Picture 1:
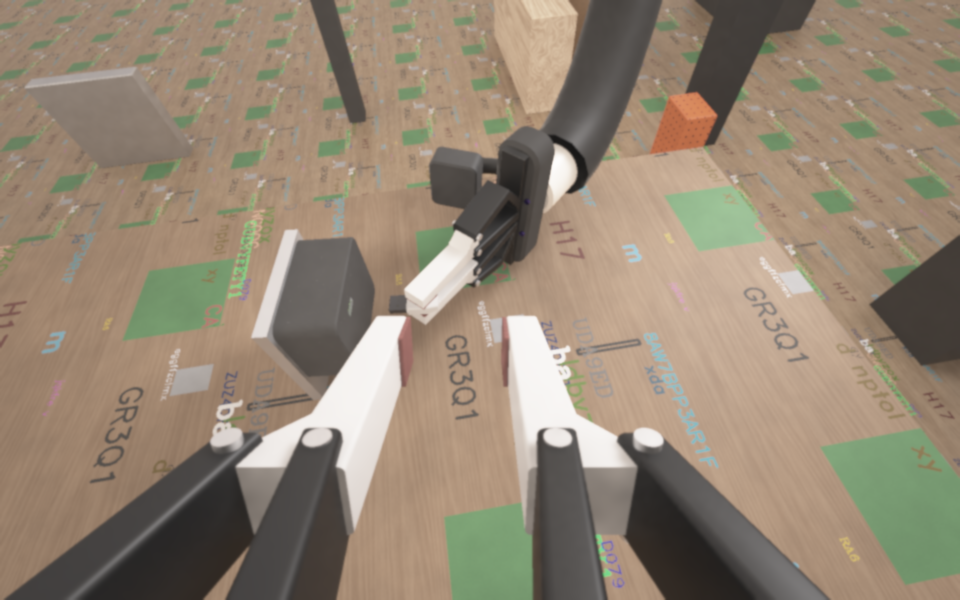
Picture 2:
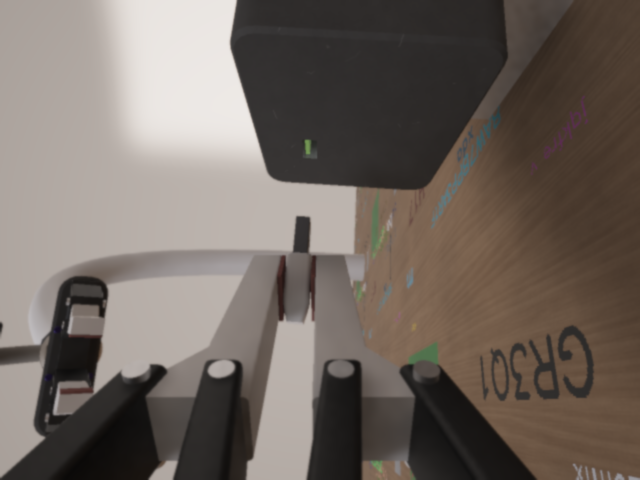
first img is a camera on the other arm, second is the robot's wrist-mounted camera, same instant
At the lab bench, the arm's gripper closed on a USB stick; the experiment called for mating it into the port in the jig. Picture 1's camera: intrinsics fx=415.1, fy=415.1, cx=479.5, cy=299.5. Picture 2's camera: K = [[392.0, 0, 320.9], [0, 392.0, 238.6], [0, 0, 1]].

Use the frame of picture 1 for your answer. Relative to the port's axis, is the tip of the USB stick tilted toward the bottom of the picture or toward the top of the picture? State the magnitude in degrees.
0°
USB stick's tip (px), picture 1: (389, 304)
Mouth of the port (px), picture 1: (350, 306)
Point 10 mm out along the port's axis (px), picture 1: (365, 306)
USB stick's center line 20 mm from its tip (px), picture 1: (419, 303)
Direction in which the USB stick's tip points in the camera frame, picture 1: [-1.00, 0.06, 0.01]
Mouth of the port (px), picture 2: (309, 149)
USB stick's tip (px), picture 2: (303, 222)
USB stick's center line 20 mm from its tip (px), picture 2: (298, 283)
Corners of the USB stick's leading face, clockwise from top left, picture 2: (295, 215), (310, 216), (311, 228), (298, 227)
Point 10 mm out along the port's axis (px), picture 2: (307, 176)
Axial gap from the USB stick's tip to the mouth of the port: 26.3 mm
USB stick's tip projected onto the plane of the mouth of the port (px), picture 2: (310, 149)
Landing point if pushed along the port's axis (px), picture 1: (350, 307)
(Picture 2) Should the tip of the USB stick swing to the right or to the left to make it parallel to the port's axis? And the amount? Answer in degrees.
0°
